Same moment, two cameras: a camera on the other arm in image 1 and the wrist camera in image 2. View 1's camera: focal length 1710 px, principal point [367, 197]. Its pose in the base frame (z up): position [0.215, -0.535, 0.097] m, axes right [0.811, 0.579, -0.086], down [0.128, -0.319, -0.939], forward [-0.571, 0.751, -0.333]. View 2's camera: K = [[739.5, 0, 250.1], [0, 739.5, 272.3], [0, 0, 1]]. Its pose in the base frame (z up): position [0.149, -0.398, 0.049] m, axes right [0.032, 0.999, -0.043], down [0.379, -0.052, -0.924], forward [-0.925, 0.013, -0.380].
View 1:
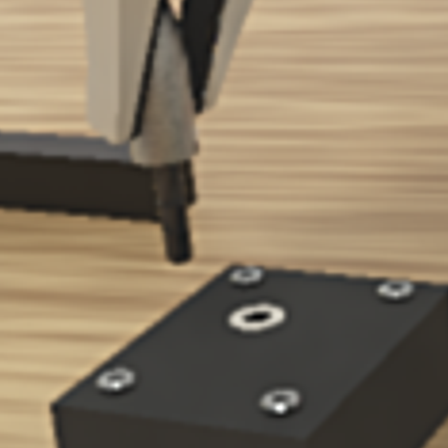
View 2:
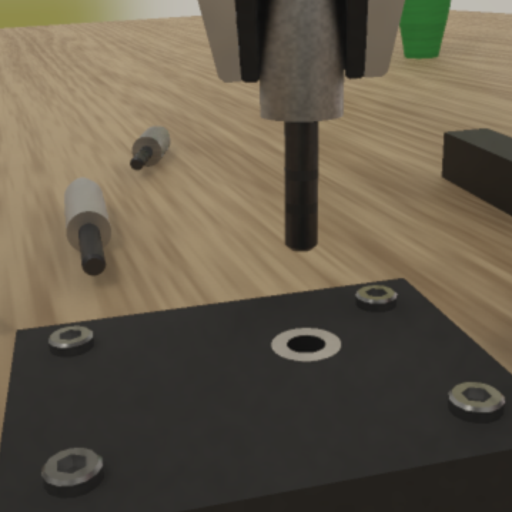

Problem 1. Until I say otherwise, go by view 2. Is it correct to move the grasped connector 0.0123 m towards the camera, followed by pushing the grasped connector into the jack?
Yes. It's already straight, so go ahead.
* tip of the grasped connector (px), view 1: [180, 261]
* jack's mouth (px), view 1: [257, 317]
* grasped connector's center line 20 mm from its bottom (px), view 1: [158, 107]
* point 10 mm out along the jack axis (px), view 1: [248, 240]
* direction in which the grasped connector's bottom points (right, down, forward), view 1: [0.10, 0.95, 0.30]
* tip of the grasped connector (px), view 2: [301, 248]
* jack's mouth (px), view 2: [306, 344]
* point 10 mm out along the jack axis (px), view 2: [304, 244]
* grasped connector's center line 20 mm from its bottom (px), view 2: [301, 52]
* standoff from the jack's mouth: 0.0050 m
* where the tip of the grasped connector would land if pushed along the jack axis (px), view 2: [302, 291]
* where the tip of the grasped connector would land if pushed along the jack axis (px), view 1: [185, 298]
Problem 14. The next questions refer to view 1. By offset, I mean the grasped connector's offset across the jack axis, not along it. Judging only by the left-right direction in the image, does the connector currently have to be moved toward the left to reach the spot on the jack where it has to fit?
No
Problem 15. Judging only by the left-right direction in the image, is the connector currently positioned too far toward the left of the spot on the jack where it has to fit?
Yes
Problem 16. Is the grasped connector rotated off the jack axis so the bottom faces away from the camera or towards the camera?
towards
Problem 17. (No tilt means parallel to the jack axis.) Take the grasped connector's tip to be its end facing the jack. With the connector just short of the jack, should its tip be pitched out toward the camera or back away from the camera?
Back away from the camera
